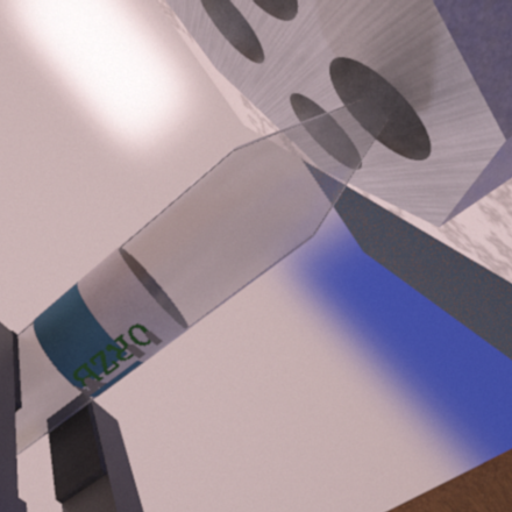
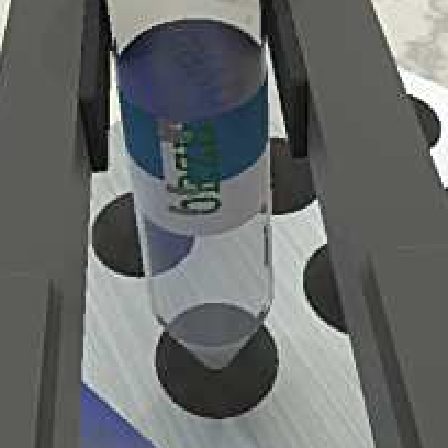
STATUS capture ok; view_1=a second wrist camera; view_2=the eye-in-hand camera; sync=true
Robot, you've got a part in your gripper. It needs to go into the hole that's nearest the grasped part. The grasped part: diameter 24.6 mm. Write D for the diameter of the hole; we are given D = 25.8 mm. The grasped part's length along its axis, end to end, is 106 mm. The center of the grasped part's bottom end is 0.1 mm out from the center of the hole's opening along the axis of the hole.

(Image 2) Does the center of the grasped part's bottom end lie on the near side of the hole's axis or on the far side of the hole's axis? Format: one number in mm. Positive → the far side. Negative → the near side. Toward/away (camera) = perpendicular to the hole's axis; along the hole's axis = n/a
0.4
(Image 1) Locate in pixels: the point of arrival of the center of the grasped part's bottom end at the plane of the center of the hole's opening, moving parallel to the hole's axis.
(376, 109)
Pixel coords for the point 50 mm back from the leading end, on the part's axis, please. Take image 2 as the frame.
(201, 190)
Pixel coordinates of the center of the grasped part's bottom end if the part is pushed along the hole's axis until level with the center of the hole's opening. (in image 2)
(216, 355)
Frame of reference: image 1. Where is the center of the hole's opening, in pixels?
(377, 110)
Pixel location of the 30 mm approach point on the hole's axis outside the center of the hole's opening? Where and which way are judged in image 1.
(241, 218)
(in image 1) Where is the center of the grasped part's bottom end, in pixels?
(375, 110)
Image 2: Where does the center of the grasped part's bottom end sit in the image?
(216, 355)
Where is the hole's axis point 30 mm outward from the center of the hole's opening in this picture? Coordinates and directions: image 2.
(207, 264)
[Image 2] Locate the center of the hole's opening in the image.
(216, 357)
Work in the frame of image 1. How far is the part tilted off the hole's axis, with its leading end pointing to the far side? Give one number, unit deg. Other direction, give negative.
0.0
